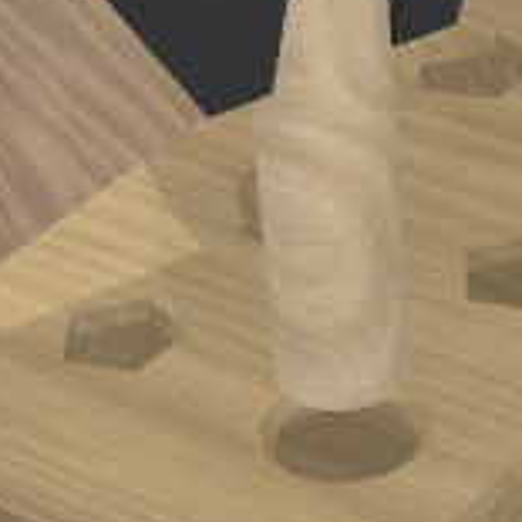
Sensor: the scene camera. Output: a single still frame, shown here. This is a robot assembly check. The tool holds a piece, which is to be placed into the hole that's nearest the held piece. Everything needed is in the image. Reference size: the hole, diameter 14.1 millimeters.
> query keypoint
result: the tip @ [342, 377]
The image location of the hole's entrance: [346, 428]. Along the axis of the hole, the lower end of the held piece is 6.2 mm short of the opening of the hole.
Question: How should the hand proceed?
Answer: It's lined up and straight, so slide it straight in.
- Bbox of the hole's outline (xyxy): [273, 385, 417, 473]
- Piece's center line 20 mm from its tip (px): [329, 206]
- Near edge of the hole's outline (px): [349, 473]
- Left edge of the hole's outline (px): [273, 434]
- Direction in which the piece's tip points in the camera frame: [0.00, 0.83, 0.55]
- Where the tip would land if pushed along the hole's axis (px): [346, 428]
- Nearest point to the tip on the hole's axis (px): [342, 377]
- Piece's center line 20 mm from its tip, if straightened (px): [329, 206]
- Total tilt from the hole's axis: 0 degrees
